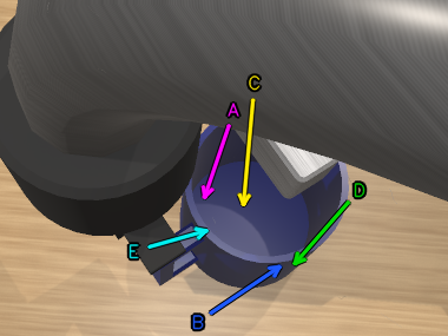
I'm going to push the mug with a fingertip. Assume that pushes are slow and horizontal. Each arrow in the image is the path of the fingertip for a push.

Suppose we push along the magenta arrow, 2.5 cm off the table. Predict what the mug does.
It slides, and turns counterclockwise by about 30° (seen from above).
